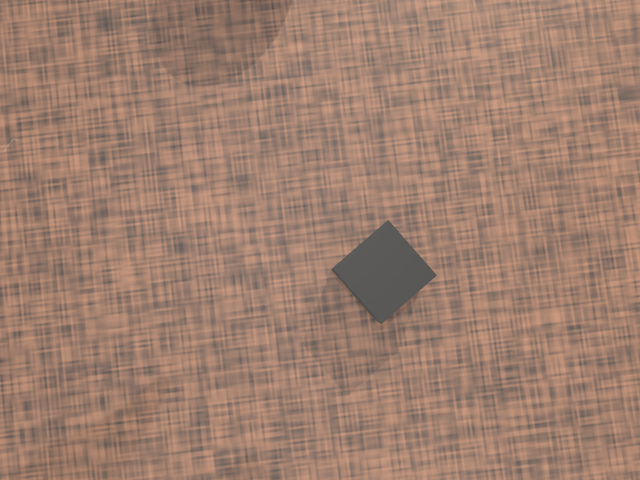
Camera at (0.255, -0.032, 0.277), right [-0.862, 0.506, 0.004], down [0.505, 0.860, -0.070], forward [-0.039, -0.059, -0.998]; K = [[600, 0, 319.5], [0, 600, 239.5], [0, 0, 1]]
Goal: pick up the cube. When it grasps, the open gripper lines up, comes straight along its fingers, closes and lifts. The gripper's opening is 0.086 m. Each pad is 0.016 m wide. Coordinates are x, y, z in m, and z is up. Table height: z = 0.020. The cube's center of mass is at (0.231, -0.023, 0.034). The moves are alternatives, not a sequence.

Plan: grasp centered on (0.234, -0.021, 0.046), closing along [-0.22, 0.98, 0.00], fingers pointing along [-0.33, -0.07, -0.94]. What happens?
It's held firmly, and lifts cleanly.

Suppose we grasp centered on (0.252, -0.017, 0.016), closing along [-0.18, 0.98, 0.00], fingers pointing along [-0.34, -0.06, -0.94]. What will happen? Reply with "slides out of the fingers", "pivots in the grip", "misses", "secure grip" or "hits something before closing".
hits something before closing

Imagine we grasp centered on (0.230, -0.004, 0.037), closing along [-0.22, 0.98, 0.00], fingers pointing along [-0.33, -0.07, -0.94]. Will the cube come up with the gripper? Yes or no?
Yes

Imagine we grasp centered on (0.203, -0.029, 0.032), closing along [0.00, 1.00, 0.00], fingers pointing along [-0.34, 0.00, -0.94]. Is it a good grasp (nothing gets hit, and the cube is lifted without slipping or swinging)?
No.

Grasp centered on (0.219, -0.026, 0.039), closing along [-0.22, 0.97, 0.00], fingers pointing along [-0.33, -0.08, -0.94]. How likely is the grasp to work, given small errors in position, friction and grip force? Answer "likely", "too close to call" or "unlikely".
likely
